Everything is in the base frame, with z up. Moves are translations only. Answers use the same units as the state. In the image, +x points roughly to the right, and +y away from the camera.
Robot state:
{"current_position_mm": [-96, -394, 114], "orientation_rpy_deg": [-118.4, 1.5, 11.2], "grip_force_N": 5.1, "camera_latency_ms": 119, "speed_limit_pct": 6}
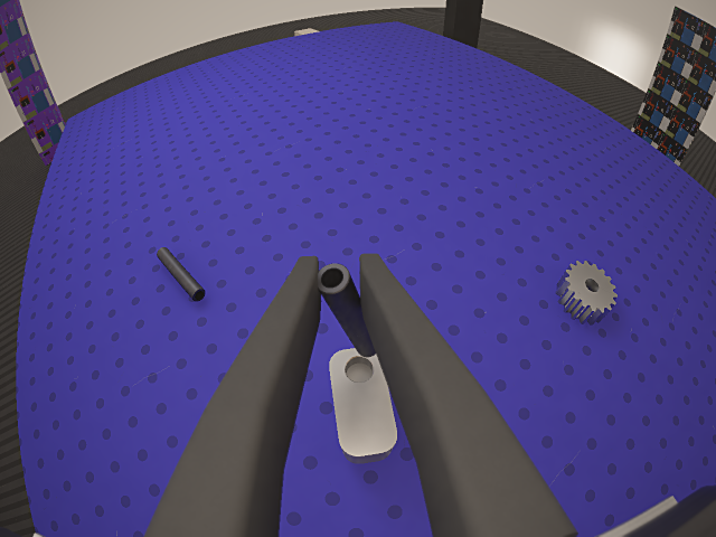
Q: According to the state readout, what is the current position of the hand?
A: [-96, -394, 114]
